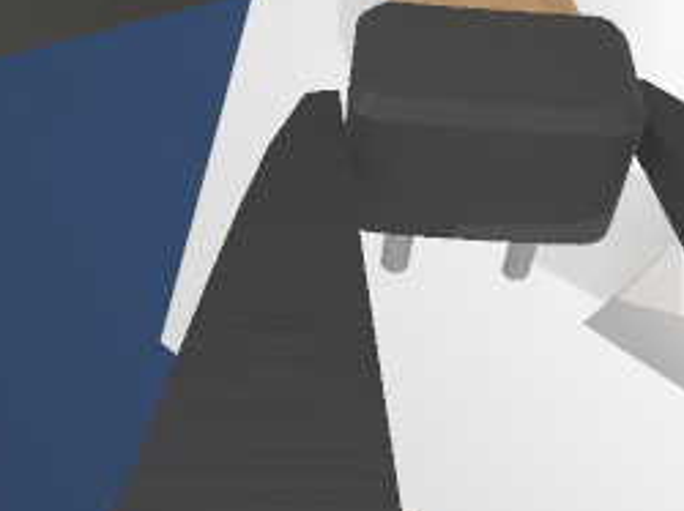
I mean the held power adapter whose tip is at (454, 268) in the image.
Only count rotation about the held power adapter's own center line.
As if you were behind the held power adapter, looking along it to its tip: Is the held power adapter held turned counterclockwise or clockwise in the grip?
clockwise

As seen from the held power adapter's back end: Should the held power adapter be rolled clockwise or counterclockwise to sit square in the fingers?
counterclockwise

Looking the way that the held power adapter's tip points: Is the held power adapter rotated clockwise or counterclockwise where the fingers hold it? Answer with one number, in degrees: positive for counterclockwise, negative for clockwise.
-8
